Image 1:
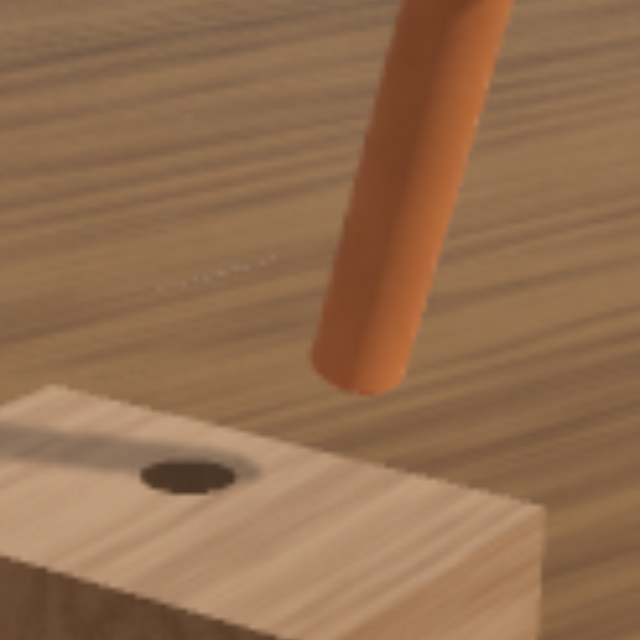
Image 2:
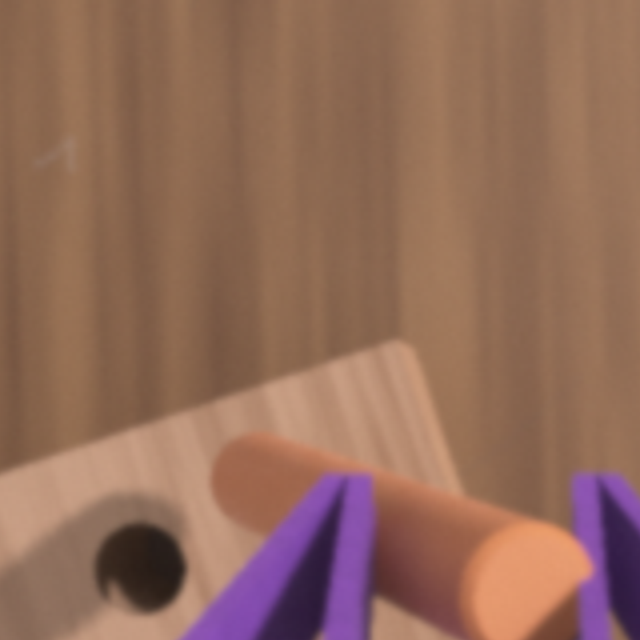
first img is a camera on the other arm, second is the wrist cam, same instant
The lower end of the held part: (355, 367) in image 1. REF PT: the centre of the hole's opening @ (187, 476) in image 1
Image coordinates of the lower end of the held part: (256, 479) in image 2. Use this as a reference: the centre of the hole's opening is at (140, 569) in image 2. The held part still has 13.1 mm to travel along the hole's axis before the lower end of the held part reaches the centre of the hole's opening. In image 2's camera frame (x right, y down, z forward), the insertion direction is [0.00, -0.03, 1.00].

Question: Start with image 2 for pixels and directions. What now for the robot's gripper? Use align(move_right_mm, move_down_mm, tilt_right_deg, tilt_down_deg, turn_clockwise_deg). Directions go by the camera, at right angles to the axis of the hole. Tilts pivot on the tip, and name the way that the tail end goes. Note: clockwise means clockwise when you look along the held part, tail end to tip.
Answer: align(-13.4, 9.7, -21, -4, 0)
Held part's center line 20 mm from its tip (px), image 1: (403, 195)
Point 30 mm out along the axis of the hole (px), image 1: (191, 179)
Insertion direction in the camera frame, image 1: [0.00, 0.92, 0.38]
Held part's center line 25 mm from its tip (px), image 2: (330, 511)
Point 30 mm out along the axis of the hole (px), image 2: (77, 598)
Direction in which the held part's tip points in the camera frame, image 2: [-0.36, -0.10, 0.93]
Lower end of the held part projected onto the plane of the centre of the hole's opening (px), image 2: (272, 474)
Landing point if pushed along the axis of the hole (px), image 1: (351, 497)
